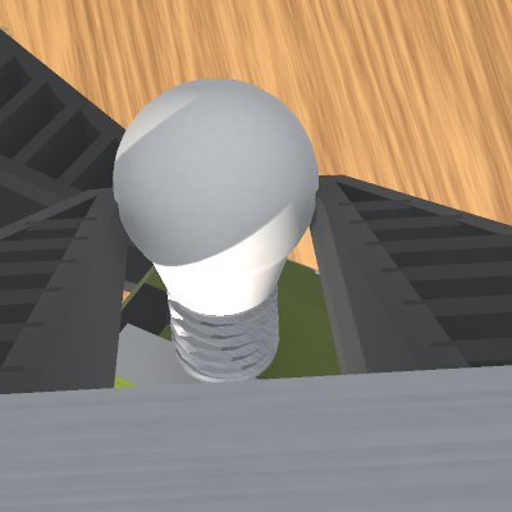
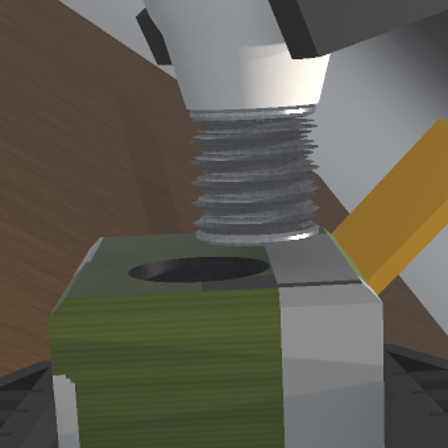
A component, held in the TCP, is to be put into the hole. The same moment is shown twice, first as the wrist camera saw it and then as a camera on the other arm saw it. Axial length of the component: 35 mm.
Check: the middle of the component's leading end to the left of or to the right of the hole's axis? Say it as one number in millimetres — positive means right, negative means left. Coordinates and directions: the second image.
5.5

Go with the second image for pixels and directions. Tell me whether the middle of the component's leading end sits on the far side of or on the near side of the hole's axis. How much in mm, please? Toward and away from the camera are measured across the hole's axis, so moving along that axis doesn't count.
Far side, 3.8 mm

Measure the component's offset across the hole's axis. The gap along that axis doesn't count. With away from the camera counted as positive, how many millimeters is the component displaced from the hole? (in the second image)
3.8 mm

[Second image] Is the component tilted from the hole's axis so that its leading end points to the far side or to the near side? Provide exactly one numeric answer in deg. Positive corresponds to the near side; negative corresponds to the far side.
0

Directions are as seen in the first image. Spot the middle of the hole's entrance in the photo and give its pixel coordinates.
(221, 312)

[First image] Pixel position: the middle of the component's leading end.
(225, 345)

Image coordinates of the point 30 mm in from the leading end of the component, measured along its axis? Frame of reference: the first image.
(213, 139)

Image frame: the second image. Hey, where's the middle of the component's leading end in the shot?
(257, 236)

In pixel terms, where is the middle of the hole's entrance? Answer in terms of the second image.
(198, 268)

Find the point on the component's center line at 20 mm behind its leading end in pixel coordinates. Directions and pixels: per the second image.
(249, 14)

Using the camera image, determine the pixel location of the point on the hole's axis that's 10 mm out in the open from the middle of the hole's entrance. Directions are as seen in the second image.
(193, 157)

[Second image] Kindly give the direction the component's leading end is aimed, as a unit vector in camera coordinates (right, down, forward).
[0.05, 0.97, 0.25]

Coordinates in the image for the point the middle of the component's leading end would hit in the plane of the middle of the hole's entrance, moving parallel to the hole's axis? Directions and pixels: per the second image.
(258, 259)

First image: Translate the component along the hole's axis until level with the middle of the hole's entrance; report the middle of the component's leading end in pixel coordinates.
(226, 357)
